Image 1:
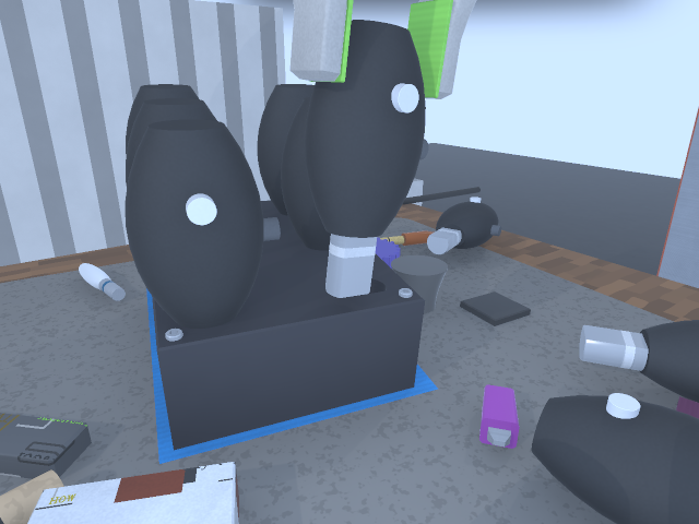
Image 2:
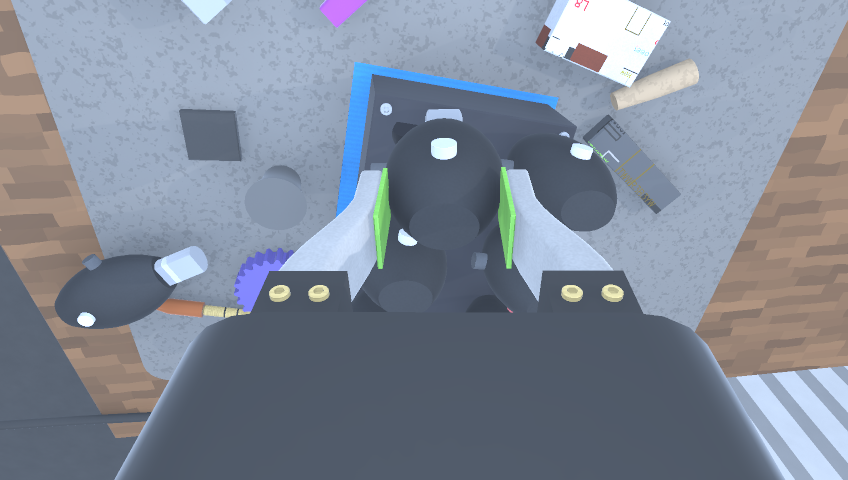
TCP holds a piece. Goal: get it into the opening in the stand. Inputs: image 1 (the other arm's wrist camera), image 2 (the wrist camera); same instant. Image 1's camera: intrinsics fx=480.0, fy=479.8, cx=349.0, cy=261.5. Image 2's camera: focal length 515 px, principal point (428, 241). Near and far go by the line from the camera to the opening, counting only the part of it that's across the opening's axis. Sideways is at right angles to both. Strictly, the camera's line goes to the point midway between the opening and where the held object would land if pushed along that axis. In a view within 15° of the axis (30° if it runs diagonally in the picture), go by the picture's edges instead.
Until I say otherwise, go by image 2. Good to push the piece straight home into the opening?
No. Swing the piece's back end 10° right, pivoting on its leading end. Turn it 12° clockwise, as seen from its back end. Move the piece 16.1 mm left and 2.0 mm farther from the camera. Then guide it straight in.
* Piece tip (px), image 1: (347, 291)
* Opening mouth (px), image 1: (365, 287)
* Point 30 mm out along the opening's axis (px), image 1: (370, 214)
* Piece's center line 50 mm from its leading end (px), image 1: (364, 146)
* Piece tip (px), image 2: (443, 118)
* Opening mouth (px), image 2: (410, 134)
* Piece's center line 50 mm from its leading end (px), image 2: (444, 172)
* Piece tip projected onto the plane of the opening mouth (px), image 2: (441, 114)
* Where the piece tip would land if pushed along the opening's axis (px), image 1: (346, 306)
